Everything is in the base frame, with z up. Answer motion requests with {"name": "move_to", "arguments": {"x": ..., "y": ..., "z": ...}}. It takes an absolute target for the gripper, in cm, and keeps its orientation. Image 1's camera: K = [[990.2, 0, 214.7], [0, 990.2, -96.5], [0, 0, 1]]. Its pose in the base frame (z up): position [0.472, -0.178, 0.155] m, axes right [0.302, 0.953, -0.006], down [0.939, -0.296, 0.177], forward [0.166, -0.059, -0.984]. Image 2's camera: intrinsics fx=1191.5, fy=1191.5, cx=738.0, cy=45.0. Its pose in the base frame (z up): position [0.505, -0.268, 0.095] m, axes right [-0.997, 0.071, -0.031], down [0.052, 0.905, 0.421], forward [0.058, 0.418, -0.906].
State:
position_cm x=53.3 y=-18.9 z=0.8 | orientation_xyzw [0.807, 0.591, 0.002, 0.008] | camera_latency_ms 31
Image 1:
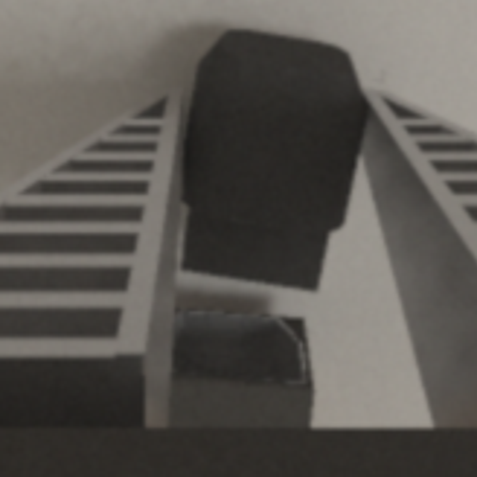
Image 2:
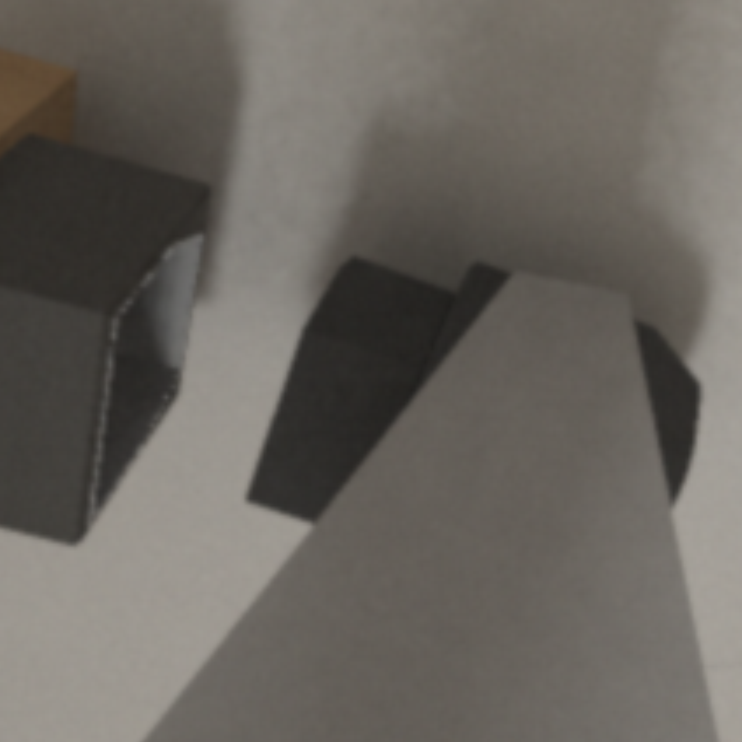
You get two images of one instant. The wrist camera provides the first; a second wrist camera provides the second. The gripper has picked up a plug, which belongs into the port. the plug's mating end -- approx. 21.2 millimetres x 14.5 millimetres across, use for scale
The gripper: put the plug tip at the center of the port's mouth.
{"name": "move_to", "arguments": {"x": 54.3, "y": -19.5, "z": 1.5}}
